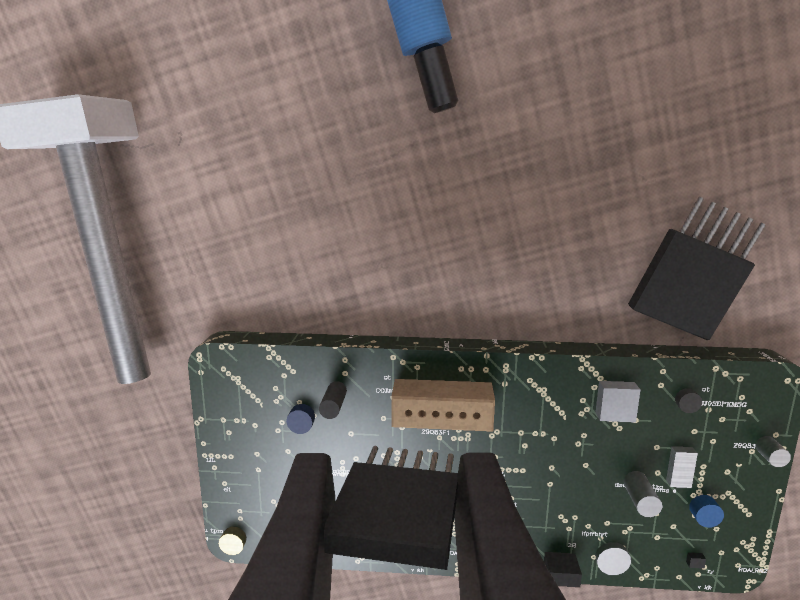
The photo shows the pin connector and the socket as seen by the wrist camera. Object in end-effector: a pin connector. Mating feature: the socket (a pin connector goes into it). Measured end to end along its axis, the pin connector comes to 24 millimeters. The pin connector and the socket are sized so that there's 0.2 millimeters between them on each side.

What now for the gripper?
Swing the pin connector's rear end 6° right, pivoting on its tip. Move the pin connector 4.9 mm right and 0.7 mm towards the camera. Then push it straight in.
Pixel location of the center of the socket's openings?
[442, 414]
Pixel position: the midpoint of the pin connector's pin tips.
[412, 452]
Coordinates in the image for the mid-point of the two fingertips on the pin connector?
[395, 478]
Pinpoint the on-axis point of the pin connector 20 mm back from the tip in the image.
[389, 531]
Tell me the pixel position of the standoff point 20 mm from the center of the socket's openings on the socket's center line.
[442, 476]
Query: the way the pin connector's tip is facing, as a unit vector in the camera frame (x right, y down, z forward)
[0.18, -0.27, 0.95]
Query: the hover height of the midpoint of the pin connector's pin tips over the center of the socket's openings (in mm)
12.5 mm
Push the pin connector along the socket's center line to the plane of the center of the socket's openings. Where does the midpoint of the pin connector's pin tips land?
[416, 416]
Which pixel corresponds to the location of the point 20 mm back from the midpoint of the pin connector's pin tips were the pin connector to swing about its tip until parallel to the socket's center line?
[405, 532]
